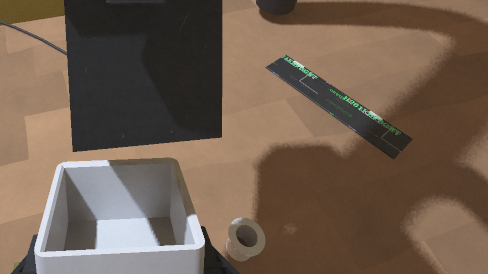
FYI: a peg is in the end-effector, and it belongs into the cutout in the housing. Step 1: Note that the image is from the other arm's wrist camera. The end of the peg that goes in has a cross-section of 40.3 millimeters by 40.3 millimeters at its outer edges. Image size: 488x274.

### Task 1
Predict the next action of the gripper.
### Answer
Swing the peg's back end 8 degrees towards the camera, pivoting on its tip. Turn it 8 degrees clockwise, as seen from its back end. Move the peg 5.9 mm left. Then slide it straight in.
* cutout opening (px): [118, 197]
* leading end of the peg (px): [135, 122]
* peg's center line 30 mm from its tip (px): [132, 27]
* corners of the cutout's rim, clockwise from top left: [64, 165], [170, 161], [195, 241], [44, 249]
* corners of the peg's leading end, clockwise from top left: [70, 110], [176, 102], [222, 137], [72, 152]
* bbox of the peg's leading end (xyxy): [70, 102, 222, 152]
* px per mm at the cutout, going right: 2.9
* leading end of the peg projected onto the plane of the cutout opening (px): [136, 196]
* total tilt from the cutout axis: 8 degrees
